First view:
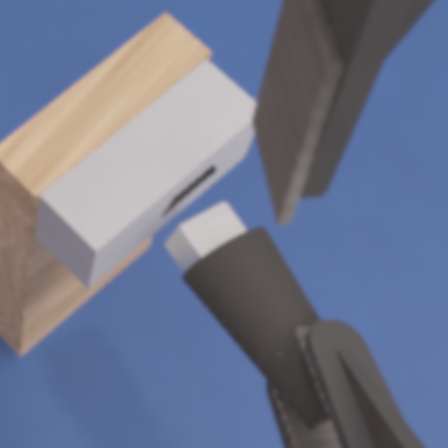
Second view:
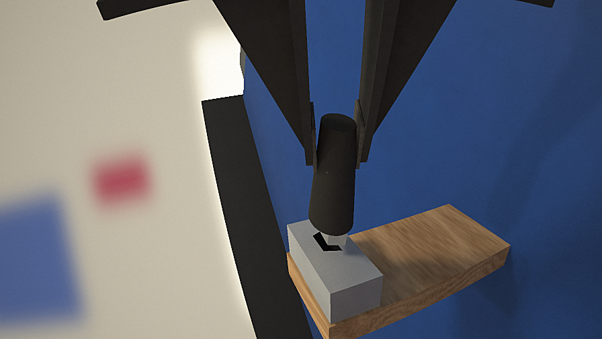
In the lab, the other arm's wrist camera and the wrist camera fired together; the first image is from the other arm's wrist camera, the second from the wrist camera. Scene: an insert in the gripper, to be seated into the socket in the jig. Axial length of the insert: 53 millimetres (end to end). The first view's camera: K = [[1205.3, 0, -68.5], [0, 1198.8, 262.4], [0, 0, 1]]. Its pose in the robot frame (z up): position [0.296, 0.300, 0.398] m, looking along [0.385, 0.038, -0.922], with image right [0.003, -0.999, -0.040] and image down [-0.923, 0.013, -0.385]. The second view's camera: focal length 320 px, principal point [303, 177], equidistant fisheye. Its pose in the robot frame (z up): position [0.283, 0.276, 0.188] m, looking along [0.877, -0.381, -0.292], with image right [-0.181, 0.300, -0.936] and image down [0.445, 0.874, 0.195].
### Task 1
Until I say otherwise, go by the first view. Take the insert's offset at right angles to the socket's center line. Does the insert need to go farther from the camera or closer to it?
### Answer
Farther from the camera, by 2.0 mm.

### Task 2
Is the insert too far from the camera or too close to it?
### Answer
Too close to the camera, by 2.0 mm.

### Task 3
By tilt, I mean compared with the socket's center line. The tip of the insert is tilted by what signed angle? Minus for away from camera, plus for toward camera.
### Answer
-5°

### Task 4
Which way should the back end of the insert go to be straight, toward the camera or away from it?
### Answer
Away from the camera, by 5°.

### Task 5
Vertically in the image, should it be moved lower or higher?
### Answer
Higher

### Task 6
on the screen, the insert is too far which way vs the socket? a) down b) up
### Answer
a

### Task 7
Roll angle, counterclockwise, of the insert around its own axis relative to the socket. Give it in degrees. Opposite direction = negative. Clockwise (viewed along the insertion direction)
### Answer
0
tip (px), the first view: [199, 219]
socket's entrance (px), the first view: [191, 188]
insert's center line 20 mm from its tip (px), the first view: [248, 288]
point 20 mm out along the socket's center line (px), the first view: [253, 245]
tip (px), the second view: [329, 233]
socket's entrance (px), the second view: [325, 241]
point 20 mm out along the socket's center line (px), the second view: [324, 203]
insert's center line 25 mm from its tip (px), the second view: [333, 188]
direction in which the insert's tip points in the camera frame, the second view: [-0.01, 0.81, 0.58]
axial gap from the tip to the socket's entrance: 7.1 mm
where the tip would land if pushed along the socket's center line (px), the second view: [329, 246]
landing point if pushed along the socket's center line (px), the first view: [177, 199]
